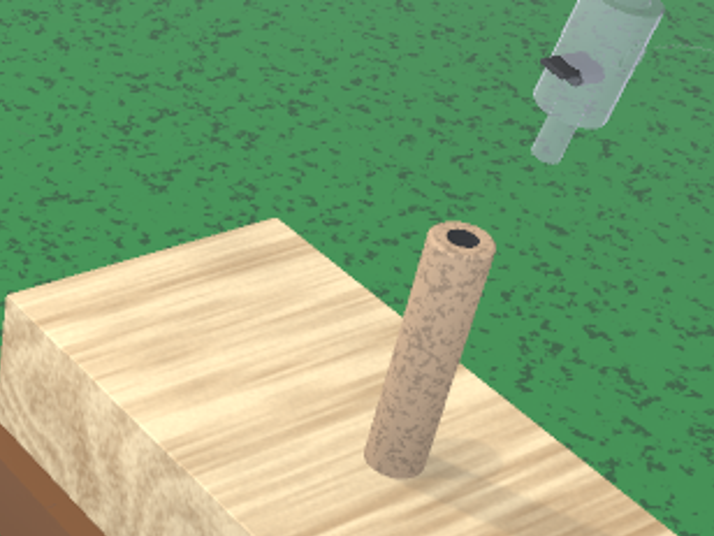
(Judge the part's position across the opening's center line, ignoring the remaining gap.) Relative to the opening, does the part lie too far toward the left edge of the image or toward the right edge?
It lies too far toward the right edge.
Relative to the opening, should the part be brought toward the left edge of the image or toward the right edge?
It should be brought toward the left edge.
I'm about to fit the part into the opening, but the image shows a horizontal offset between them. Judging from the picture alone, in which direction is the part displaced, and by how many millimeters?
Right, 6.5 mm.
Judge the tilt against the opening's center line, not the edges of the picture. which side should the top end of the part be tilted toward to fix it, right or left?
left
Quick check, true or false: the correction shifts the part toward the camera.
True
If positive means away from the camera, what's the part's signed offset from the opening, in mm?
+15.7 mm
